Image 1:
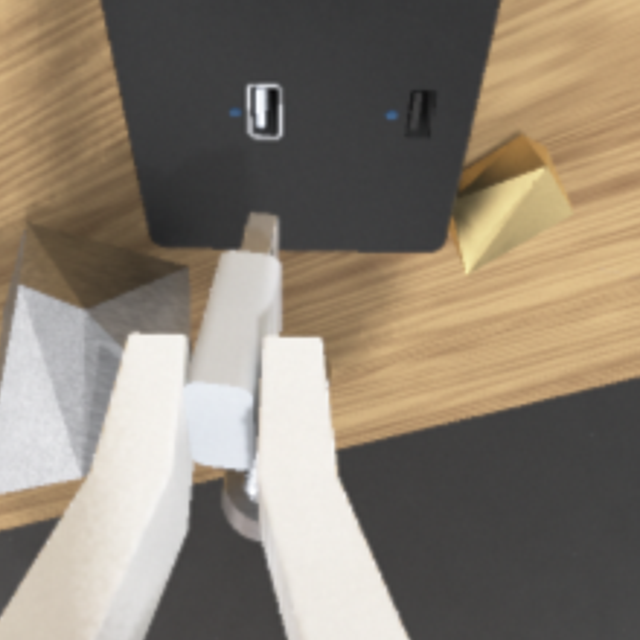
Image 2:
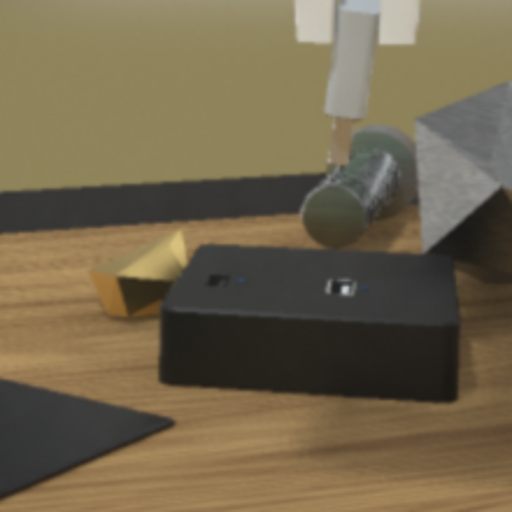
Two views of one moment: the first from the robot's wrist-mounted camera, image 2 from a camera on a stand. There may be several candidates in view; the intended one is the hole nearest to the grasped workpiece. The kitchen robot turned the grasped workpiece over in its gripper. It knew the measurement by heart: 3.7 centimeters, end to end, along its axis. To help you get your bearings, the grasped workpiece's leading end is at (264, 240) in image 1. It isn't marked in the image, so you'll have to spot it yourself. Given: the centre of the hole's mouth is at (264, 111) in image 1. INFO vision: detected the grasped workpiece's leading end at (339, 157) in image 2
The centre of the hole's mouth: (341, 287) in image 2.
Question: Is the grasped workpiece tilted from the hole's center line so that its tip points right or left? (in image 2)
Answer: Left

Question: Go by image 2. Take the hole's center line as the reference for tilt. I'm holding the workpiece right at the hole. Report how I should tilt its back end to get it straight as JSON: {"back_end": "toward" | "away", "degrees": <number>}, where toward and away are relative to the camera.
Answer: {"back_end": "away", "degrees": 10}

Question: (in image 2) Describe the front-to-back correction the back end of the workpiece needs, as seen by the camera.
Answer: Leaning away from the camera

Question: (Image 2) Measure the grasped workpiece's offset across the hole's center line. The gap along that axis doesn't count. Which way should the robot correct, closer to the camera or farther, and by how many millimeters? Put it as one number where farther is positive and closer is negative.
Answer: +1 mm

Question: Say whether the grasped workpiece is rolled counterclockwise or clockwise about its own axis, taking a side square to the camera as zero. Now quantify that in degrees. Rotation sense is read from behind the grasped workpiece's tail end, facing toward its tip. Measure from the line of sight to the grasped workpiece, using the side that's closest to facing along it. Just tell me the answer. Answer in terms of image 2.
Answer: 1° clockwise
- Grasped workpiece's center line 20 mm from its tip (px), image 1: (242, 333)
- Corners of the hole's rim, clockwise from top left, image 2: (331, 280), (353, 281), (351, 294), (328, 292)
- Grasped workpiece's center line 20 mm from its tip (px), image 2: (350, 74)
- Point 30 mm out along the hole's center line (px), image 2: (344, 159)
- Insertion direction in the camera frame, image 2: [-0.01, 0.99, 0.12]
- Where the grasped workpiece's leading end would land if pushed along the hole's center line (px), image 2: (335, 288)
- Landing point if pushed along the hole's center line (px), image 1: (271, 106)

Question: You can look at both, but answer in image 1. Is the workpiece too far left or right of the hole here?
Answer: right

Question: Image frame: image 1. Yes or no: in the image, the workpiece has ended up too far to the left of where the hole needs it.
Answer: No
